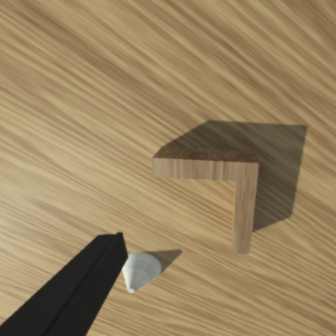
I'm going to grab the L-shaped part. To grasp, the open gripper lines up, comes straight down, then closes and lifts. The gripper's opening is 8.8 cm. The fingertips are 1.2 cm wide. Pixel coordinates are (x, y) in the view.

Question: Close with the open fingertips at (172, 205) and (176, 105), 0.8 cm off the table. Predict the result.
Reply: It's held firmly, and lifts cleanly.
